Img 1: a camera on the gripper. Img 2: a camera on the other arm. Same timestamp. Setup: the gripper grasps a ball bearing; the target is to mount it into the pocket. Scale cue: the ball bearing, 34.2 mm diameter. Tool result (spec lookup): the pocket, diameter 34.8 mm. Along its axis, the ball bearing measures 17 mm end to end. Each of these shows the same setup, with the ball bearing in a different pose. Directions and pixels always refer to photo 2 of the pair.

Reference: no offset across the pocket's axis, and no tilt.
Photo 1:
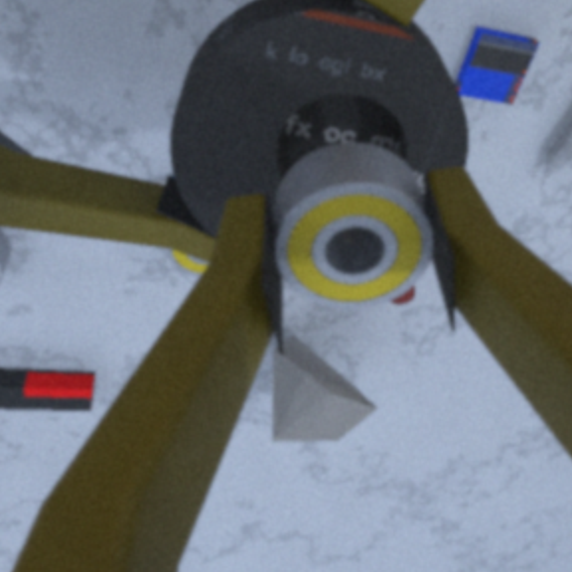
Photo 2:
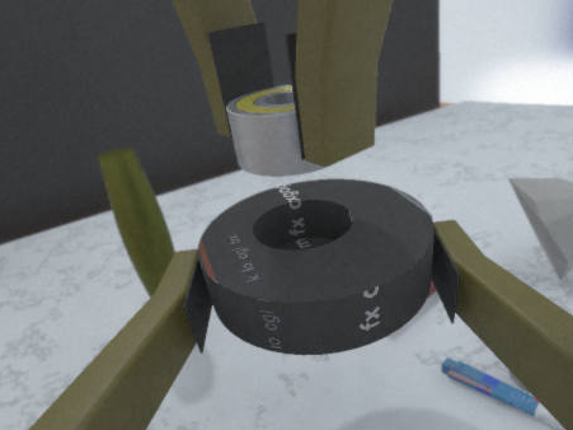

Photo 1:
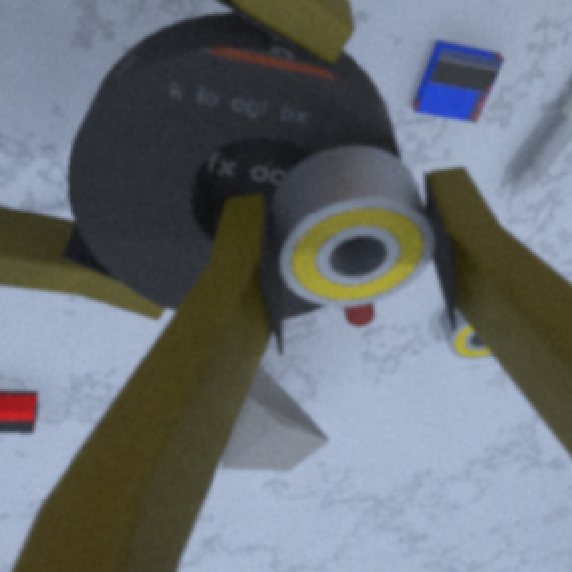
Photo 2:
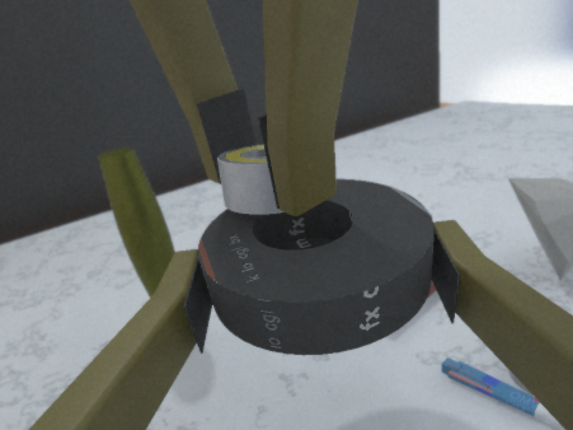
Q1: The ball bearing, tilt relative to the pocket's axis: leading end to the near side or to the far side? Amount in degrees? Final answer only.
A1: 8 degrees to the near side
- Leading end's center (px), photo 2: [271, 198]
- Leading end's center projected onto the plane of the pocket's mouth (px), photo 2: [272, 206]
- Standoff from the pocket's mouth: 3.0 mm

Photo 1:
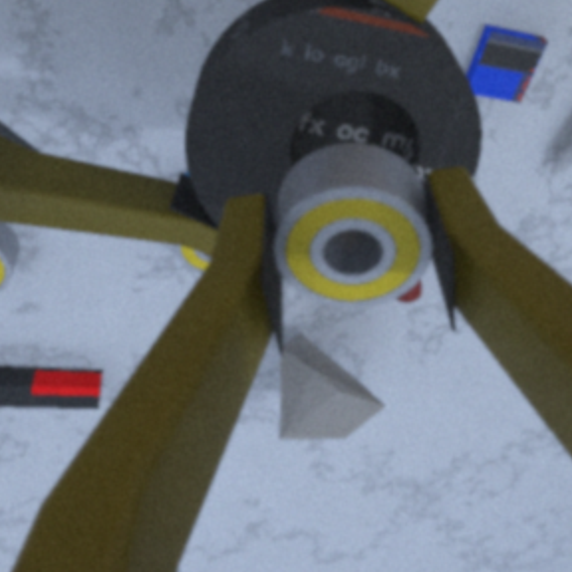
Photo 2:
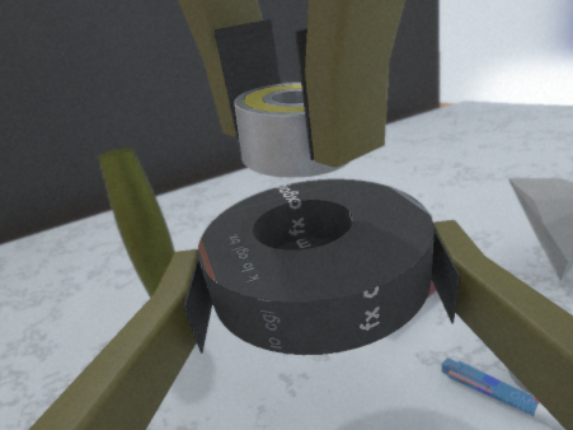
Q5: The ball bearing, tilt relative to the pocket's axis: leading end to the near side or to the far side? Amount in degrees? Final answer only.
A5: 2 degrees to the far side
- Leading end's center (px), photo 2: [298, 154]
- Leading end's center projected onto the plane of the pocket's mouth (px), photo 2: [308, 225]
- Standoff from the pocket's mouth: 25.2 mm

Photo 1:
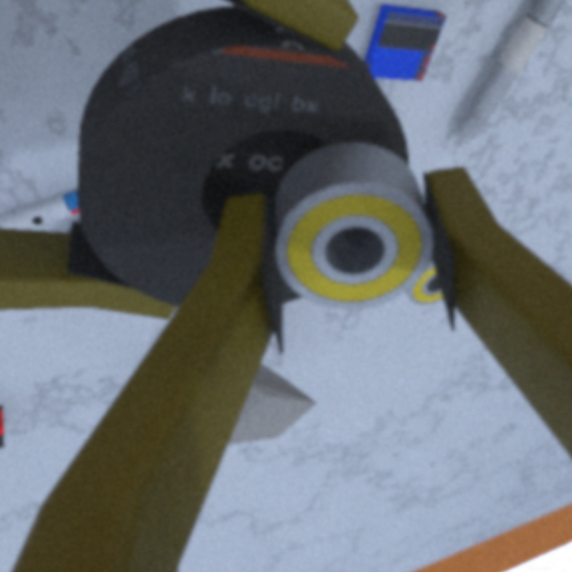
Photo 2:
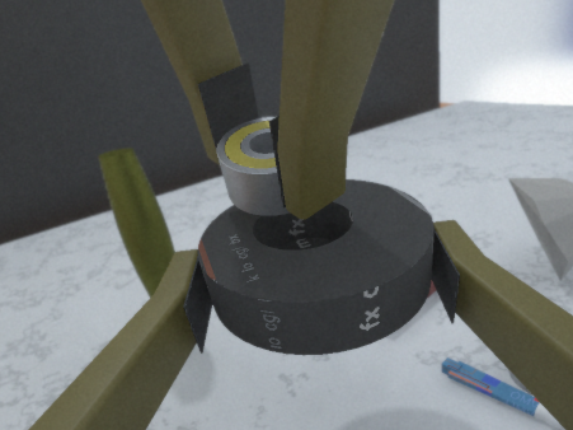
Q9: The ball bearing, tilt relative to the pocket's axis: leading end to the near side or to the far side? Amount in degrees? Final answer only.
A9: 13 degrees to the far side
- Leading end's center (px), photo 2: [275, 184]
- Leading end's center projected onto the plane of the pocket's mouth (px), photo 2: [279, 208]
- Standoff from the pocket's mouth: 9.6 mm

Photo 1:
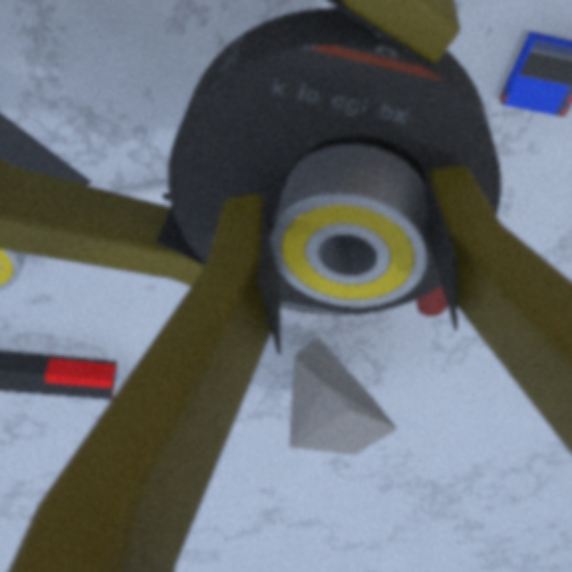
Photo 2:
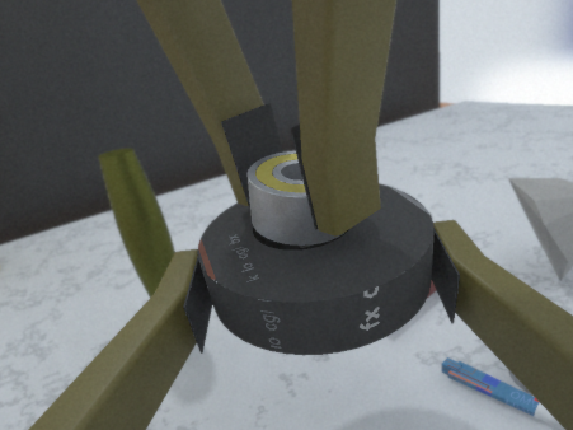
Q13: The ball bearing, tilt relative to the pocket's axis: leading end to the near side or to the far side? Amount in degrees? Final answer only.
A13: 3 degrees to the far side
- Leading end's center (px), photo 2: [302, 217]
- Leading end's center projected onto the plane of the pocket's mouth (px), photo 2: [302, 222]
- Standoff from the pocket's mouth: 2.2 mm

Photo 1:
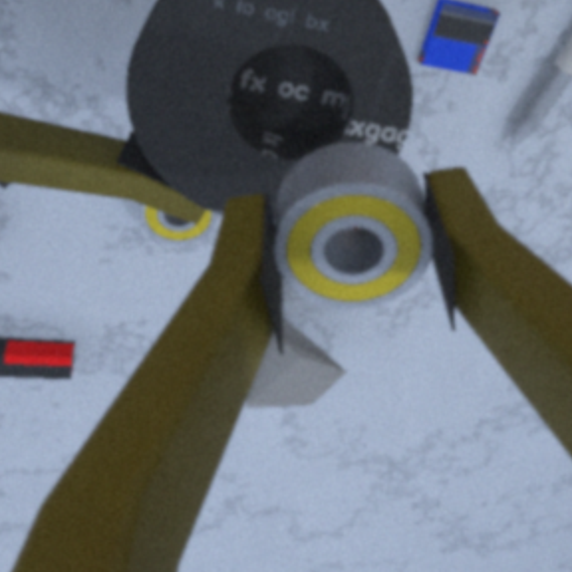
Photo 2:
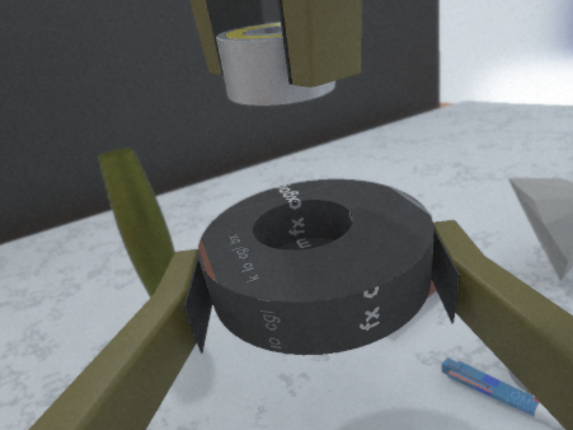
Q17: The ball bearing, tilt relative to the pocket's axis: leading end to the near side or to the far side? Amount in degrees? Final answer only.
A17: 2 degrees to the far side
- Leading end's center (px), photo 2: [281, 89]
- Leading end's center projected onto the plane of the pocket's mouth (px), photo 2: [298, 203]
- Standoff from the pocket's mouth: 40.7 mm
